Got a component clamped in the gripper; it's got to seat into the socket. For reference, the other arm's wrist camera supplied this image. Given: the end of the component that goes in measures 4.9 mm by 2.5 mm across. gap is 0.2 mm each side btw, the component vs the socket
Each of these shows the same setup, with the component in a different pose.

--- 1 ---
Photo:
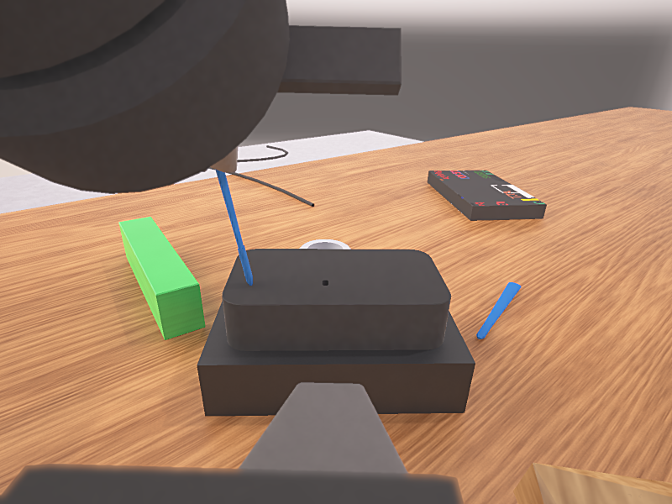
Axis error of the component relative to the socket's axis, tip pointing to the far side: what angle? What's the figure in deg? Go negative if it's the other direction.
-5

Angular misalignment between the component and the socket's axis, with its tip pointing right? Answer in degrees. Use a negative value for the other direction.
10

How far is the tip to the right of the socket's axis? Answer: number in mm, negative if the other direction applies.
-33.6
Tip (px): (251, 284)
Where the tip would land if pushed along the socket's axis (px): (251, 285)
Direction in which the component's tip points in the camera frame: [0.16, 0.91, 0.37]

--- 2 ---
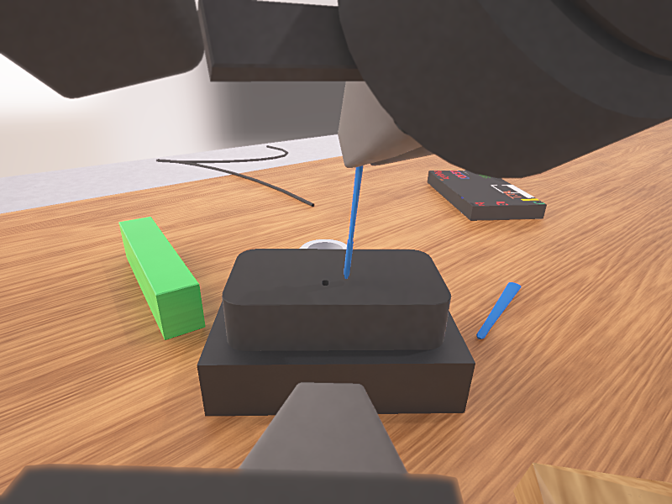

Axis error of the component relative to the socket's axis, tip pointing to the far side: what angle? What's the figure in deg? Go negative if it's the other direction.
0

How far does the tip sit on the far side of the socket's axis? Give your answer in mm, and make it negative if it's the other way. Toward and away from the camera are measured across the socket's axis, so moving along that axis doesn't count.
0.7

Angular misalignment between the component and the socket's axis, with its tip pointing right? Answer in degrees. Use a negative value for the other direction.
-4

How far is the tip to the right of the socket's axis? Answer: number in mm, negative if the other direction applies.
9.4
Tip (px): (346, 277)
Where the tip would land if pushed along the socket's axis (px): (345, 282)
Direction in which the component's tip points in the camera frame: [-0.10, 0.90, 0.43]

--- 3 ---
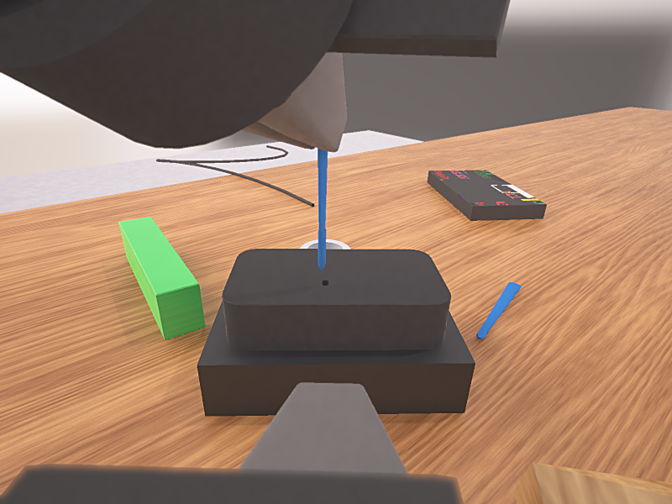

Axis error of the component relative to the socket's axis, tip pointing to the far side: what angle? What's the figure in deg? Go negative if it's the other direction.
-1

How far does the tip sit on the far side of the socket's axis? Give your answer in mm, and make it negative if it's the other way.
-3.6

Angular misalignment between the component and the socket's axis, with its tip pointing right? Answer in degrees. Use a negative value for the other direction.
0

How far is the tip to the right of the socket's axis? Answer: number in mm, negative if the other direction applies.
-1.7
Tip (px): (321, 268)
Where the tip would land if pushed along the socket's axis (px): (321, 286)
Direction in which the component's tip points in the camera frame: [-0.02, 0.90, 0.43]

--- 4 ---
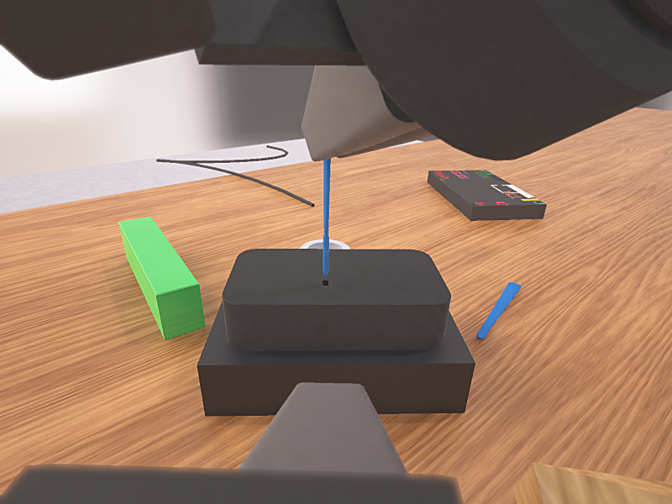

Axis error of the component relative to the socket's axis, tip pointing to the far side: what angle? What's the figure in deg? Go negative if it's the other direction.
0

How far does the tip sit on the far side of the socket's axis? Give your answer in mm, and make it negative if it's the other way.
-2.6

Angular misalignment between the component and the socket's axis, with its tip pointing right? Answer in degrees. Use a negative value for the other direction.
0

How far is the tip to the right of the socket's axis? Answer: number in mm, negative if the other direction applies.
0.0
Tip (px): (325, 274)
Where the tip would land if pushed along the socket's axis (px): (325, 285)
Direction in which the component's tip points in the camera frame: [-0.02, 0.90, 0.44]

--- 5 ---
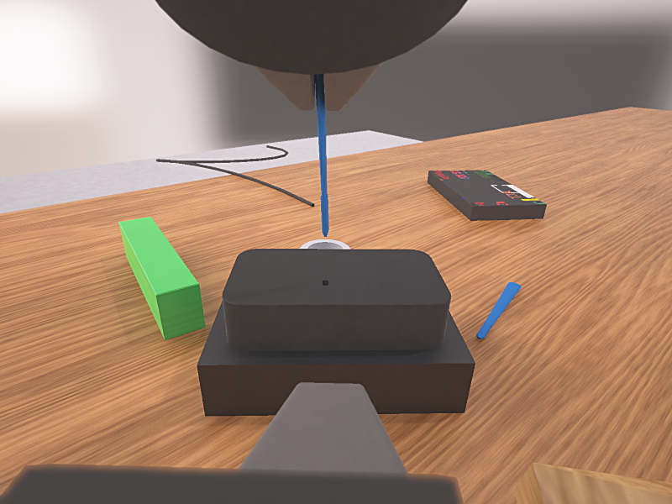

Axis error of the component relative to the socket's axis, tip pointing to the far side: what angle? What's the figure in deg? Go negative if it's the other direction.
1

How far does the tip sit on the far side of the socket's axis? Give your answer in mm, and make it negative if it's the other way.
-0.1

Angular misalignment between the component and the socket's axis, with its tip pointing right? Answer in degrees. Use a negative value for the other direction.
2

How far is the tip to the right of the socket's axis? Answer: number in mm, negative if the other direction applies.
-0.1
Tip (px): (325, 235)
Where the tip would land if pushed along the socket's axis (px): (325, 282)
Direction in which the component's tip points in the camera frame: [0.02, 0.89, 0.46]

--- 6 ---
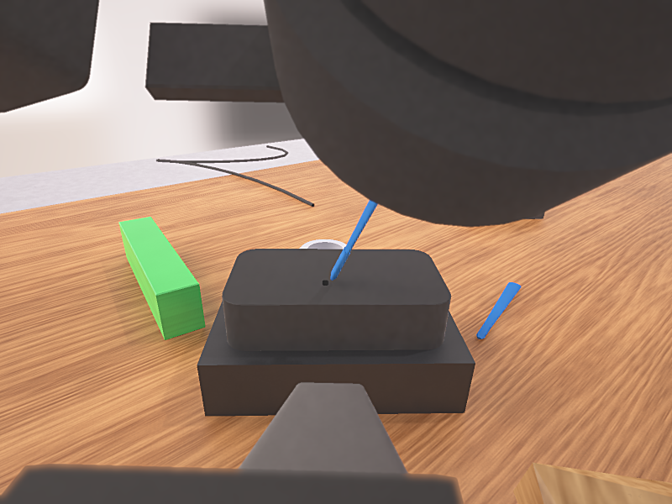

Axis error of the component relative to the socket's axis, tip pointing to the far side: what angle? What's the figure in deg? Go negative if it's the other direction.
15

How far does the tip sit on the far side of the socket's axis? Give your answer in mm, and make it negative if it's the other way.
0.3

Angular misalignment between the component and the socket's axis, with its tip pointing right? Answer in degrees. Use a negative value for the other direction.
-20

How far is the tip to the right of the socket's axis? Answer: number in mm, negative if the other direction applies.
2.9
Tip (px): (331, 278)
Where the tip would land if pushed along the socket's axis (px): (331, 282)
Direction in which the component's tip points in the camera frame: [-0.37, 0.70, 0.61]
